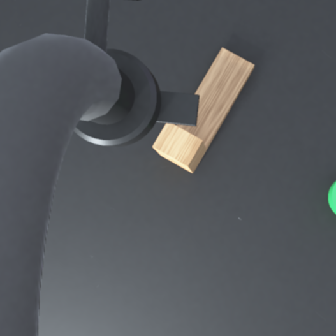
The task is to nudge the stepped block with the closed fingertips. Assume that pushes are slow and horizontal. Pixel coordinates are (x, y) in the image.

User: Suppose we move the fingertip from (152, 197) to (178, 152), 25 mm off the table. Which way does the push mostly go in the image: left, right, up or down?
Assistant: up

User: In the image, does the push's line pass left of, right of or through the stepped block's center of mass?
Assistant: Through it

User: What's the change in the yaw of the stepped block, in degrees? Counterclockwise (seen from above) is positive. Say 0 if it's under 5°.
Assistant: 0
